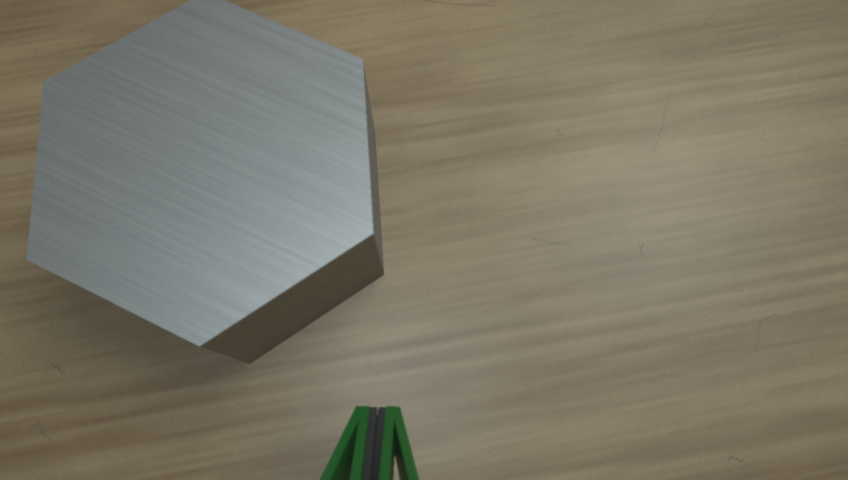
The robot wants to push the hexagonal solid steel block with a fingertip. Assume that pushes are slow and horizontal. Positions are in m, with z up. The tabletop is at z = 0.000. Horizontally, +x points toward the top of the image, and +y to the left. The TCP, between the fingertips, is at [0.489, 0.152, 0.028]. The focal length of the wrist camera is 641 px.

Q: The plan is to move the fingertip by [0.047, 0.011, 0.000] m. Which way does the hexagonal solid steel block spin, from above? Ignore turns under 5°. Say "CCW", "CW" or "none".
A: CCW
